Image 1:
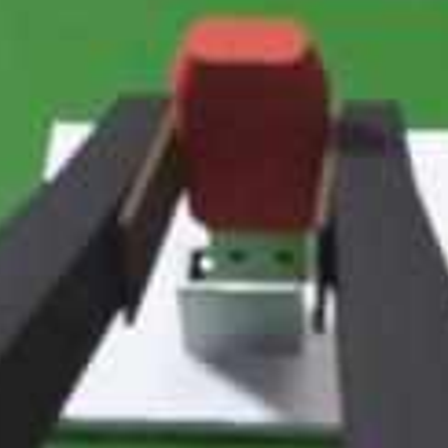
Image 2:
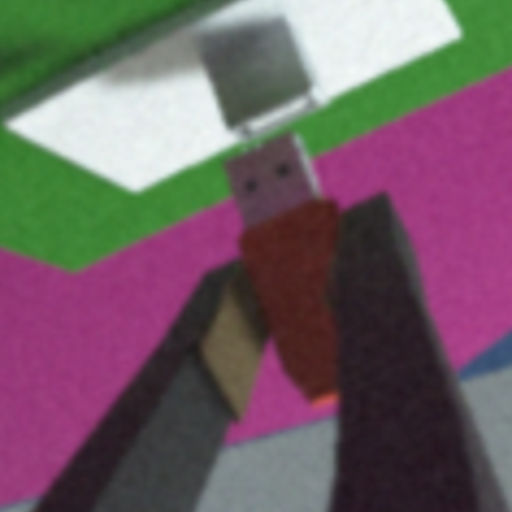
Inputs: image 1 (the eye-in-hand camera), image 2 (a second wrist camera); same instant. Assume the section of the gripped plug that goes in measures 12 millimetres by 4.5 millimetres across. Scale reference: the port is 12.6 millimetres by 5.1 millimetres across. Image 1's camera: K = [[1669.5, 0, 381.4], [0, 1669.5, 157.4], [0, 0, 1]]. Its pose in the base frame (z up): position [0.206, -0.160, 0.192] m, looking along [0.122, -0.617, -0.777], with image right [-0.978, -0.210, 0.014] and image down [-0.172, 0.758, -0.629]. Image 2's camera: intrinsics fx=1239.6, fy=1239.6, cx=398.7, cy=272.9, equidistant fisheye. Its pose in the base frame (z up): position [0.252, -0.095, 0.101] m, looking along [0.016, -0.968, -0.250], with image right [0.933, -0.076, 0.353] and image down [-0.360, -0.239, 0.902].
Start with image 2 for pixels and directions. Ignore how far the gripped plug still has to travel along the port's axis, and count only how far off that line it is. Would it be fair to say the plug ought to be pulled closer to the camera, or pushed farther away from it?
pushed
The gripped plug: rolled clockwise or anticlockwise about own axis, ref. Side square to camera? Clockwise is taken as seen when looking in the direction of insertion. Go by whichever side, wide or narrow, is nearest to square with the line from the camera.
Anticlockwise
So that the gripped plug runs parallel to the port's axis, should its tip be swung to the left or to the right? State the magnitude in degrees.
0°
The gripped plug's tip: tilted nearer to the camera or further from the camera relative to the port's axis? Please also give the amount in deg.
0°
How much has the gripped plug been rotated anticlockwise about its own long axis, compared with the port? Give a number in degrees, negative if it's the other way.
-1
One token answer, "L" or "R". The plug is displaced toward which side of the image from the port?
L
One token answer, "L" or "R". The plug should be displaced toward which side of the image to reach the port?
R
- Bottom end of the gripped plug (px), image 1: (264, 268)
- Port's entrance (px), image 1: (239, 266)
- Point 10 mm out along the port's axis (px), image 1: (235, 217)
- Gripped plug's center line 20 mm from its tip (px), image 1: (256, 163)
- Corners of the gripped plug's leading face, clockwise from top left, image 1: (215, 251), (315, 255), (313, 286), (211, 282)
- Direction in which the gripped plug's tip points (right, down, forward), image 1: [-0.01, 0.63, 0.78]
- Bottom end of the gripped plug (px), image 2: (260, 148)
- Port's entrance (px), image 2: (278, 117)
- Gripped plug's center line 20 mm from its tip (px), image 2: (303, 267)
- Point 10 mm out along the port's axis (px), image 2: (299, 174)
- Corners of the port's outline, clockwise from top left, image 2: (237, 130), (308, 95), (319, 105), (248, 139)
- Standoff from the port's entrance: 5.1 mm
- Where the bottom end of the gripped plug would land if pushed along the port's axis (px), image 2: (250, 120)
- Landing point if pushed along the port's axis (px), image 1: (265, 293)
